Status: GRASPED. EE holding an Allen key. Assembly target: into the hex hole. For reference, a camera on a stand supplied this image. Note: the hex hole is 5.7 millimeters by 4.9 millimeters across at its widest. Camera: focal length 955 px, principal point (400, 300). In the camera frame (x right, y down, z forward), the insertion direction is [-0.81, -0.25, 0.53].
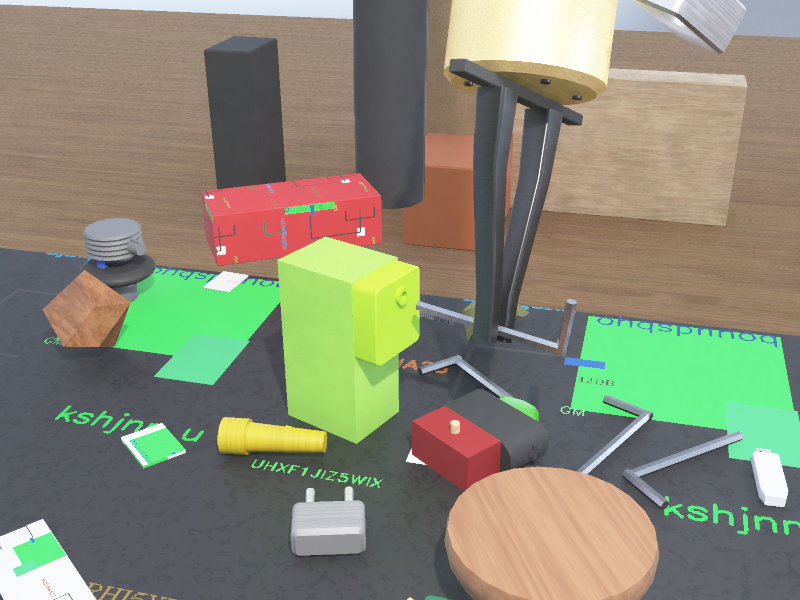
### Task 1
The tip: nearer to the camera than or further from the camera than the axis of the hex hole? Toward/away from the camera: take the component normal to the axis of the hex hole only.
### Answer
further
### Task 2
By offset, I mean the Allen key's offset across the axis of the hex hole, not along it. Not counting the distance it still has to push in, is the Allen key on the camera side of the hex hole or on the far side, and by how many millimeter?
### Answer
On the far side, 4.9 mm.
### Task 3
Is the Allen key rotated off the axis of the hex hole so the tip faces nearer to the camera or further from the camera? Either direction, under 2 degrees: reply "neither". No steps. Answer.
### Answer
nearer
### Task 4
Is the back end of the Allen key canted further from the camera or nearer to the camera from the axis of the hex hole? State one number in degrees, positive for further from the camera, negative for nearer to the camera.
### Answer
14
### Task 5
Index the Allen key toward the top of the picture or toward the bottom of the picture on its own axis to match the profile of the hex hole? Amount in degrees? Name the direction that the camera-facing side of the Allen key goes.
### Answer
Unclear from this view: probably between 23 degrees up and 19 degrees down. I'd look again from closer, or from another side.
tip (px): (417, 305)
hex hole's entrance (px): (404, 296)
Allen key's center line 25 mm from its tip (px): (462, 319)
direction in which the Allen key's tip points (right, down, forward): [-0.91, -0.28, 0.31]
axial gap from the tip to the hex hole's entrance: 0.61 cm
